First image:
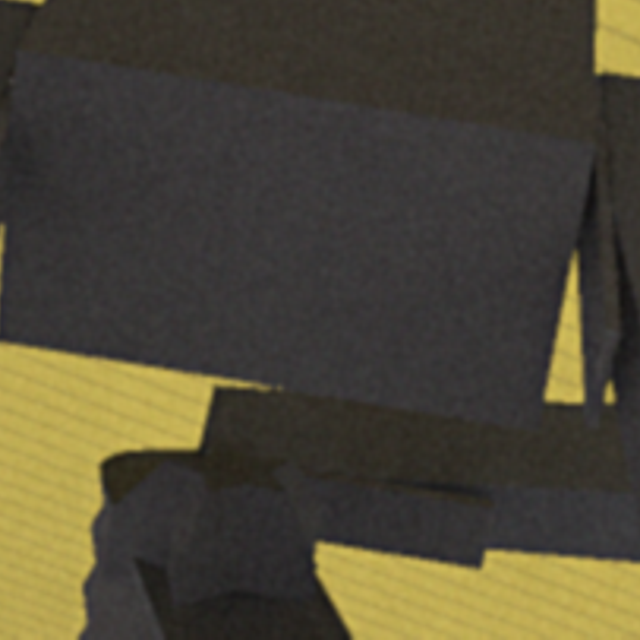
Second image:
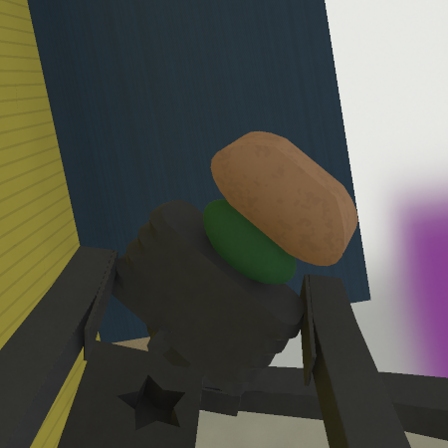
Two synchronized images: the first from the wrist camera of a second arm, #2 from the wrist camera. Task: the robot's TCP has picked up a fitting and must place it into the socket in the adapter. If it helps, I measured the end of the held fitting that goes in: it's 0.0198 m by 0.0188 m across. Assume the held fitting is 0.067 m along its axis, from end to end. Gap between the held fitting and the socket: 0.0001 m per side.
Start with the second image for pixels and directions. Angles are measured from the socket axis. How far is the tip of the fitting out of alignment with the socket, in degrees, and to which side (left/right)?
19 degrees, left
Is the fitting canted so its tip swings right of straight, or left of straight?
Left
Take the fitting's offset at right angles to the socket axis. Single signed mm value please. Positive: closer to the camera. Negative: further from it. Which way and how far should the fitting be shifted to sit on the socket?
1
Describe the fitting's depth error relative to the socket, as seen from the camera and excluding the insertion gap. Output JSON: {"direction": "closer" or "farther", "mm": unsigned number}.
{"direction": "farther", "mm": 1}
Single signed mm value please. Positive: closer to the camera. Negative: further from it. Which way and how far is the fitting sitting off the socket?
-1
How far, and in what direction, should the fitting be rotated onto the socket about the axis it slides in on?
21 degrees counterclockwise
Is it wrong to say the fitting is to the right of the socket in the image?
Yes
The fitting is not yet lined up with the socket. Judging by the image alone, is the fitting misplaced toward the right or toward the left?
Toward the left
